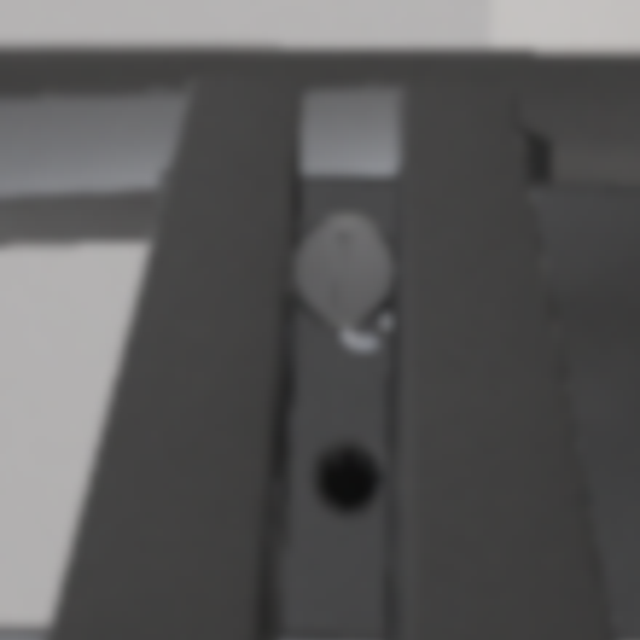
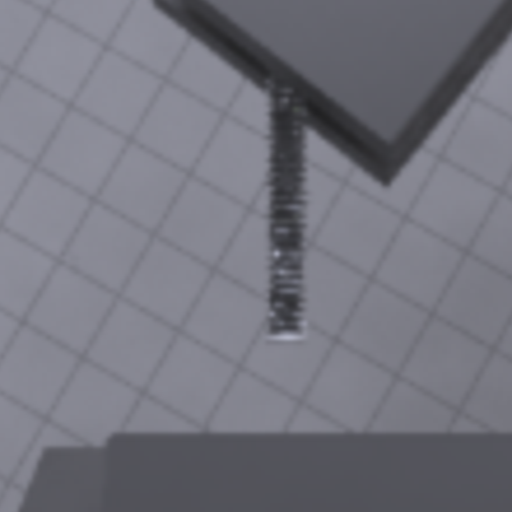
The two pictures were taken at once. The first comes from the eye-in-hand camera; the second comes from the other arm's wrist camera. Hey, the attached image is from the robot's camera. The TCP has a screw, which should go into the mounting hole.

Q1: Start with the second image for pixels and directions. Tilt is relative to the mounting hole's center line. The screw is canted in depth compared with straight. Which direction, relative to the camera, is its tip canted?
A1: Away from the camera
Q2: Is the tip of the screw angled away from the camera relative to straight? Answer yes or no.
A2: yes
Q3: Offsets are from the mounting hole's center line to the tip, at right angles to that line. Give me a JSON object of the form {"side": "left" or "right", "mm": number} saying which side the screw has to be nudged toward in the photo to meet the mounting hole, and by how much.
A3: {"side": "right", "mm": 8.7}
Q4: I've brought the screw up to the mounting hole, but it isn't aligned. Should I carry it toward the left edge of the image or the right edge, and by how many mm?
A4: The right edge, 8.7 mm
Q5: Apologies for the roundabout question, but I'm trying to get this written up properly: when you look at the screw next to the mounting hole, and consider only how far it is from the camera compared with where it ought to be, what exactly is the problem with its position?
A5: It's too far from the camera
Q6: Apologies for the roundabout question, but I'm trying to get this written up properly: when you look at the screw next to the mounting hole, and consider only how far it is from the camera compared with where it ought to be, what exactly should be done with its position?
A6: Move it closer to the camera
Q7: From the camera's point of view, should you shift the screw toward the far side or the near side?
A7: The near side
